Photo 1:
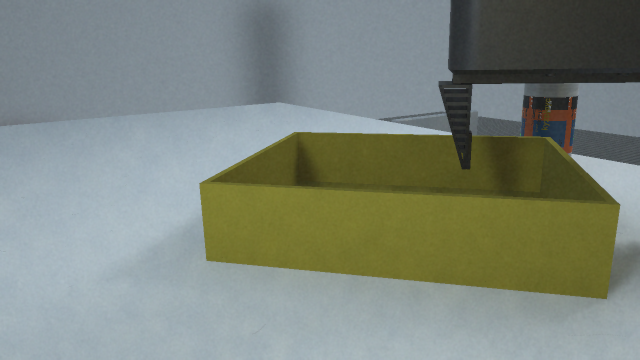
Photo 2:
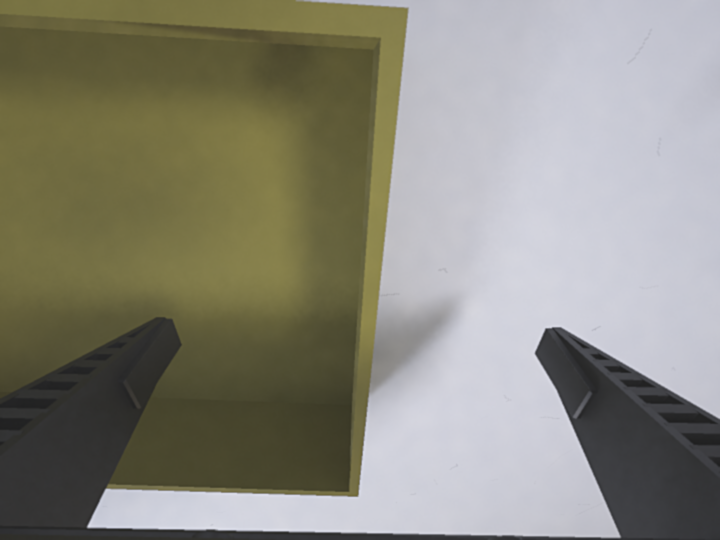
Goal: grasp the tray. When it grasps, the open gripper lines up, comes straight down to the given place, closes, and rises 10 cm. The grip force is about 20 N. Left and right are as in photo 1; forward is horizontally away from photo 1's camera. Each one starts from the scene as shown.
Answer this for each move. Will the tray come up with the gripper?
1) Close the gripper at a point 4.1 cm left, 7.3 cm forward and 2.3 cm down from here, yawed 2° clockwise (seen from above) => No.
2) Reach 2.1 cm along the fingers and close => Yes.
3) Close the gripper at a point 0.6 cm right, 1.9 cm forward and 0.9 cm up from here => No.
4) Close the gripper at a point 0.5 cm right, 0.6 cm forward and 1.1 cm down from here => Yes.
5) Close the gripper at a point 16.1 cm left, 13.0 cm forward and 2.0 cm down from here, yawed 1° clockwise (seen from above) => No.
